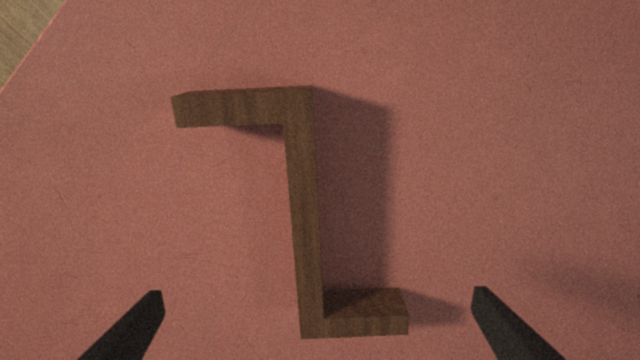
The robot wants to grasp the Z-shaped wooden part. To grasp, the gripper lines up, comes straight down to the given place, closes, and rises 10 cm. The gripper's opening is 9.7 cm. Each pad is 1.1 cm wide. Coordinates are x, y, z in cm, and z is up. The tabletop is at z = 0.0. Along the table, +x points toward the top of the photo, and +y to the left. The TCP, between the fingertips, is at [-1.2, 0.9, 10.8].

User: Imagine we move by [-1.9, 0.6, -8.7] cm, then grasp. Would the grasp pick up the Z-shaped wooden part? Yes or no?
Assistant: Yes

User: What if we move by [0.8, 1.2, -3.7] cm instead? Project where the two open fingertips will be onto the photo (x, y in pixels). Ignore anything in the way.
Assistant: [168, 224] and [407, 221]
